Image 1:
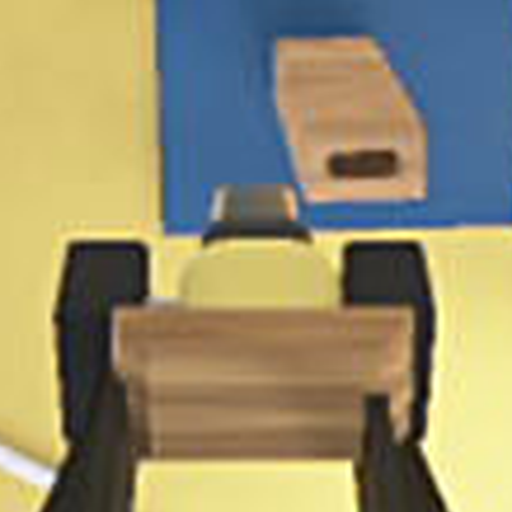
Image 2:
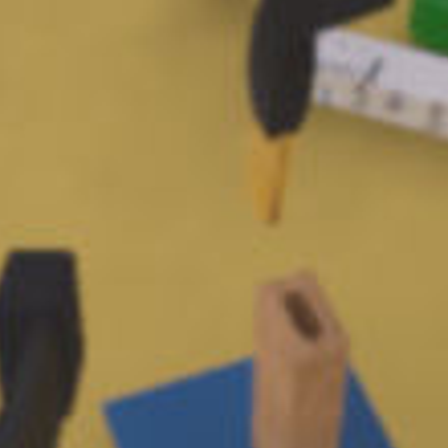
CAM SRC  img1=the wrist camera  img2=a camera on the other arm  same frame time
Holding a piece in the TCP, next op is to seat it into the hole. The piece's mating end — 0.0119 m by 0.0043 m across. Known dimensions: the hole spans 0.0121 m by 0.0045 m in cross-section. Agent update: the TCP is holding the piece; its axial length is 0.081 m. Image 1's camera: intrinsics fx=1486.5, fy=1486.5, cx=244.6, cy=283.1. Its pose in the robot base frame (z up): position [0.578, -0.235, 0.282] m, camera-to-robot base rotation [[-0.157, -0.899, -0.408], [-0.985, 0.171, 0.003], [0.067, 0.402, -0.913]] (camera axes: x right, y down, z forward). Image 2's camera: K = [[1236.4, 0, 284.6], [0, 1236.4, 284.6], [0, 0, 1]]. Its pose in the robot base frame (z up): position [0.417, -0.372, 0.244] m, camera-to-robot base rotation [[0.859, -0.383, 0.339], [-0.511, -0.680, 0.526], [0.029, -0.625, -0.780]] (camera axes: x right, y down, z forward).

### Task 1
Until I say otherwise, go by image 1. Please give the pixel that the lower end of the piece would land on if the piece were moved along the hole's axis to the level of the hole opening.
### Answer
(249, 173)
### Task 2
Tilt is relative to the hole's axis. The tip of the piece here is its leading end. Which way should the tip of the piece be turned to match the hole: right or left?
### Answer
Left
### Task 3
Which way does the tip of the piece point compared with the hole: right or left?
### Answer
Right
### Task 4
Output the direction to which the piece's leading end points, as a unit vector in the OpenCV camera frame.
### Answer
[0.00, -0.30, 0.95]
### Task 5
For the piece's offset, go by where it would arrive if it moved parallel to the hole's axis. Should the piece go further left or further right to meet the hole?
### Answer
right
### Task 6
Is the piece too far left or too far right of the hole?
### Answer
left
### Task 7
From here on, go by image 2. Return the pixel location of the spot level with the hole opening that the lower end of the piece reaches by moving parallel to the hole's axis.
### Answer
(262, 244)
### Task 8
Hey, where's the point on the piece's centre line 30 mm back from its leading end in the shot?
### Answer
(279, 75)
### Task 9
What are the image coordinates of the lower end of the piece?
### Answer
(263, 205)
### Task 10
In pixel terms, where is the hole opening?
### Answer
(302, 312)
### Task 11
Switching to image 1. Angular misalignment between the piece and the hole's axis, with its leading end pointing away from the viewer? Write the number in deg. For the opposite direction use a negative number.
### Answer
7
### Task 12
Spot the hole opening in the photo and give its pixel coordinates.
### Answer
(365, 166)
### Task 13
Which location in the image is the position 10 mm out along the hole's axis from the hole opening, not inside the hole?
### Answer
(374, 187)
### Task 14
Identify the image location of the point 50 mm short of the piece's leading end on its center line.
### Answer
(259, 303)
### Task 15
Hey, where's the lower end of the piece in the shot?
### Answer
(254, 198)
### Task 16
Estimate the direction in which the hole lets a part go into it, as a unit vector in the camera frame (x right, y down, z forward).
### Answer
[-0.07, -0.40, 0.91]
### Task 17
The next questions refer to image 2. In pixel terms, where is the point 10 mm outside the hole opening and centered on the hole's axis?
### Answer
(304, 279)
